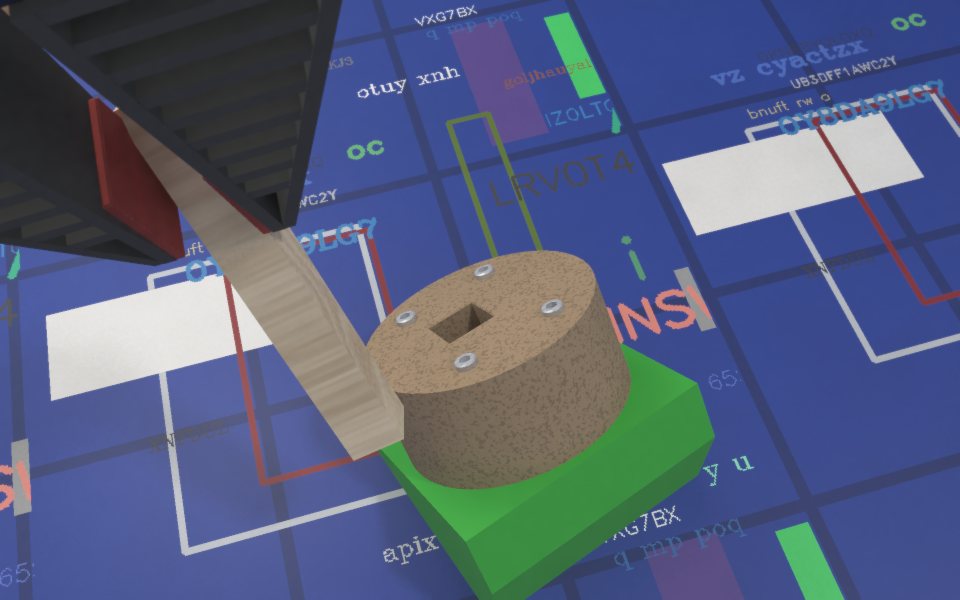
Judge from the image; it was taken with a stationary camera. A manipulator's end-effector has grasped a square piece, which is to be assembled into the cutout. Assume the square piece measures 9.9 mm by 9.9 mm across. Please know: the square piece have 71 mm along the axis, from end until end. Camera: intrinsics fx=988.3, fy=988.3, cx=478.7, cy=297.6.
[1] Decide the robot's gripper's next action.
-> Swing the square piece's back end 5° right, pivoting on its tip. Twist it 25° counterclockwise, as seen from its back end. Shift the square piece 23.7 mm right and 35.0 mm away from the camera. Then guide it straight in.
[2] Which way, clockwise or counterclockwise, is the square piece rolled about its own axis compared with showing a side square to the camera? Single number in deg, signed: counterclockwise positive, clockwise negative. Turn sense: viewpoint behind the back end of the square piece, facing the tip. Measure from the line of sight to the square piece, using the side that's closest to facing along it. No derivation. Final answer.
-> -20
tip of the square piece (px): [379, 433]
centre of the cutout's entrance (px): [460, 321]
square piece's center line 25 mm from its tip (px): [308, 326]
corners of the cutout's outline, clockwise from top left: [428, 327], [470, 301], [494, 315], [449, 342]
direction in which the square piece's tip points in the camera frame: [0.43, 0.78, 0.45]
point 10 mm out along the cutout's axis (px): [443, 282]
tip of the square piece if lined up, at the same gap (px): [453, 305]
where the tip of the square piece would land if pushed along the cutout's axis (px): [388, 451]
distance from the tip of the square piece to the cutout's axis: 42.3 mm
